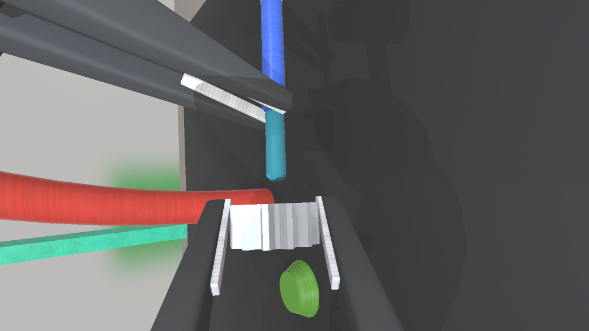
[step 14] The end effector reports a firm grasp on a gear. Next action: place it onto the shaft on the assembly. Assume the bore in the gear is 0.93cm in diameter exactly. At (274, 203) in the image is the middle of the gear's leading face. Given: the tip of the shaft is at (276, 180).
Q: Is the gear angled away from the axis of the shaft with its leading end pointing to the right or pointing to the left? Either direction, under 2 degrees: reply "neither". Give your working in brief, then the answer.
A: Leading end at (274, 203)
10 mm back along its center line: (275, 231)
If it were straight, that would be at (274, 231)
The difference has a component of 0.2 px to the right
At about 2.82 px/mm, that's 0.2 / 2.82 = 0.1 mm
Its tail end leans asin(0.1 / 10) = 1° that way, so its leading end points to the left
Answer: neither
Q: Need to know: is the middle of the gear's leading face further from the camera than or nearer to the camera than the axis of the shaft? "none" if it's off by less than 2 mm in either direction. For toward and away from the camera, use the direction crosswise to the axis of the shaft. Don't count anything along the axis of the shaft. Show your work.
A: Leading end at (274, 203), shaft at (276, 180)
Gap along the axis ≈ 9.8 mm
Pushed straight on, it lands at (273, 177)
Its miss has a component of 2.6 px nearer to the camera
Scale that way ≈ 0.71 px/mm
Offset = 2.6 / 0.71 = 3.7 mm
Answer: Nearer
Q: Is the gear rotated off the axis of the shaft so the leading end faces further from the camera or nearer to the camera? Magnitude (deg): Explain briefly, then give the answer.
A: If it were straight, the gear would be seen about 79° from end-on
It's seen about 90° from end-on
Its tail end leans 90 - 79 = 11° further from the camera, so its leading end points nearer to the camera
Answer: Nearer, 11 degrees
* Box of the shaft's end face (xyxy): [271, 179, 281, 181]
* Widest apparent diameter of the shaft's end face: 10 px
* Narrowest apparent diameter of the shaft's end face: 3 px
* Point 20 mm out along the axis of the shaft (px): (277, 233)
